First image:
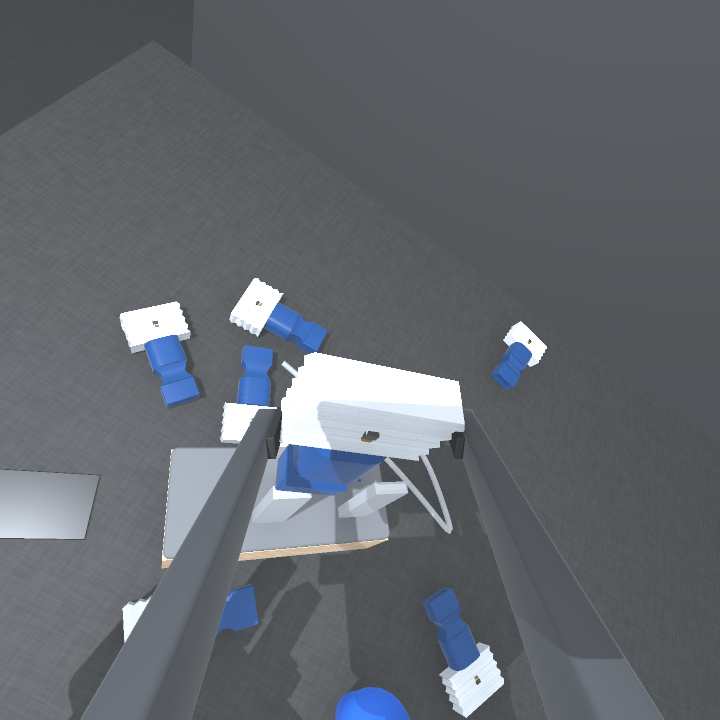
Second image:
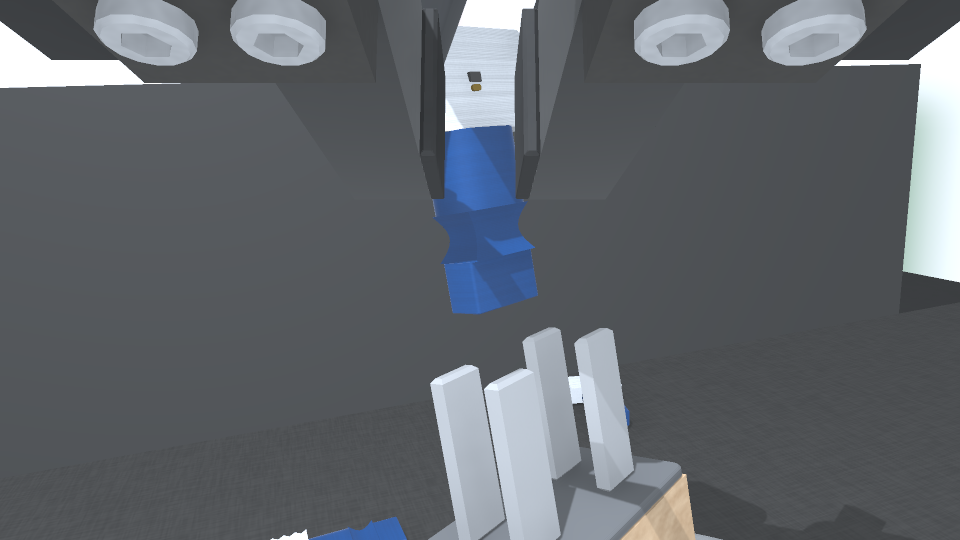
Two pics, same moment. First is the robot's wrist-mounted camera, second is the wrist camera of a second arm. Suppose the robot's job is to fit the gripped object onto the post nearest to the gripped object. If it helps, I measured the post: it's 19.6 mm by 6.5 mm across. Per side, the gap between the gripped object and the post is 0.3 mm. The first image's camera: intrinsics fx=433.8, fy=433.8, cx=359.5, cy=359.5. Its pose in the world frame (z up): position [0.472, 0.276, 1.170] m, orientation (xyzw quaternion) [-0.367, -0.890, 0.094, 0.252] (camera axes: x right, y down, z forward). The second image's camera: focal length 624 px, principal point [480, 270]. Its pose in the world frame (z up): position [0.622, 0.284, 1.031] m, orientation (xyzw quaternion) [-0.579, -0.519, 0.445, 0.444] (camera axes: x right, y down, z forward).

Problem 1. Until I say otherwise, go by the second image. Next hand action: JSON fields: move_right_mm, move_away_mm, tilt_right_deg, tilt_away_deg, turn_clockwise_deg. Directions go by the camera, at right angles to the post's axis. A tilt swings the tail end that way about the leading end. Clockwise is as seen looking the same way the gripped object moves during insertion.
{"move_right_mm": 0.1, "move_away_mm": 0.1, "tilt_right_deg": 0, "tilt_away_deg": 0, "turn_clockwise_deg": -8}
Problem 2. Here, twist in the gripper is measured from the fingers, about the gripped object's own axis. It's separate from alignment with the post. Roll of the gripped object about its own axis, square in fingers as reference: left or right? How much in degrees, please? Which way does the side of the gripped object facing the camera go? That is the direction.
0 deg
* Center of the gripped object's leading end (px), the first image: [306, 476]
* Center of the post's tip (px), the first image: [293, 491]
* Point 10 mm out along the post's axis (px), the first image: [298, 485]
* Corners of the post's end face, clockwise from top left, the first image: [276, 488], [308, 487], [309, 493], [277, 495]
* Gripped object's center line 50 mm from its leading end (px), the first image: [344, 438]
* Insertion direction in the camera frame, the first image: [-0.36, 0.49, 0.79]
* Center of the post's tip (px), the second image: [508, 376]
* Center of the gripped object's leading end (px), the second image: [496, 304]
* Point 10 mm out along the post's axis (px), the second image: [503, 348]
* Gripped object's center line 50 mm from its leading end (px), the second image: [471, 157]
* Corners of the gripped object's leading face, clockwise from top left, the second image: [451, 313], [510, 295], [539, 295], [479, 314]
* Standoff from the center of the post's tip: 25.4 mm
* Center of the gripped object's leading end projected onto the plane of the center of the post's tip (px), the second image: [508, 376]
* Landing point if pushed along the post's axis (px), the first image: [293, 491]
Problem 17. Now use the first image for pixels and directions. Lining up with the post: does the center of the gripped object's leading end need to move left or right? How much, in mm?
Right, 0.1 mm
